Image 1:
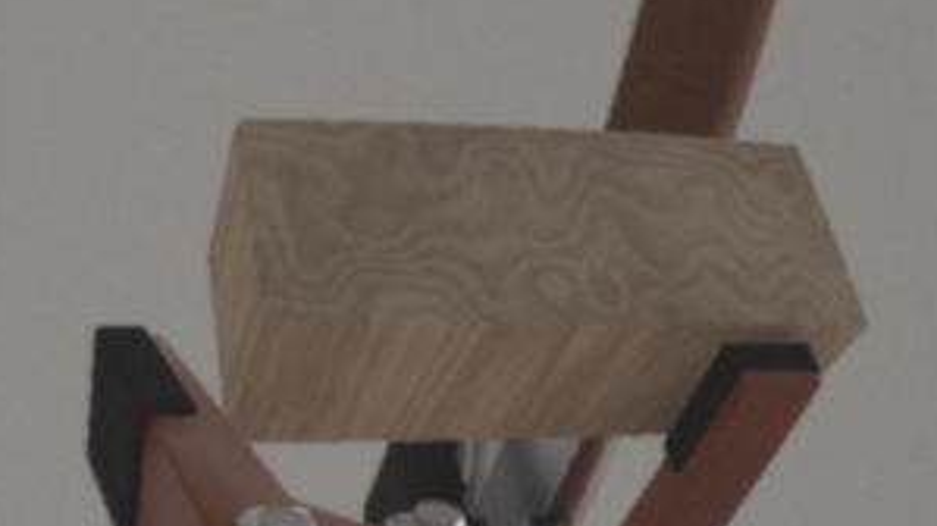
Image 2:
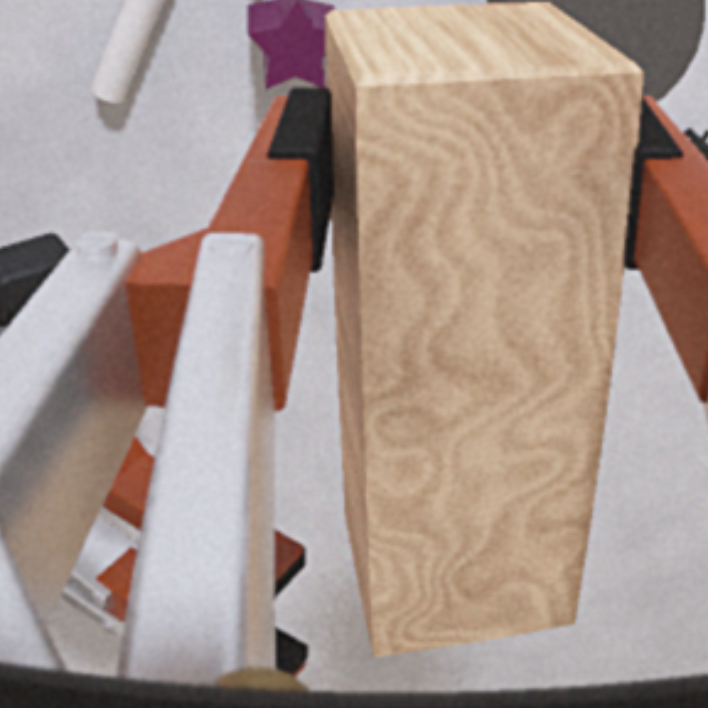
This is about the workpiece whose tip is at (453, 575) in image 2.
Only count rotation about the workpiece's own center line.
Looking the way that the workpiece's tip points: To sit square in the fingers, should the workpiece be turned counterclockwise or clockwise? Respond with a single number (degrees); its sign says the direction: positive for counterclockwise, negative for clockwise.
-10
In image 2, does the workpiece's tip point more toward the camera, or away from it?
Away
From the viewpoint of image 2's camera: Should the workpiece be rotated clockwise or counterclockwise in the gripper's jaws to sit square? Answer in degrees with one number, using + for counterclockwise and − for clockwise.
-10
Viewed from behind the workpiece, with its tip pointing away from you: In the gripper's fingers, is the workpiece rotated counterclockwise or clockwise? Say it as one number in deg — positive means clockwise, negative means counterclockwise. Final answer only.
-10
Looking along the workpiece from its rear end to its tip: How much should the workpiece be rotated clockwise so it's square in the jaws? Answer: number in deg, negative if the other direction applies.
10
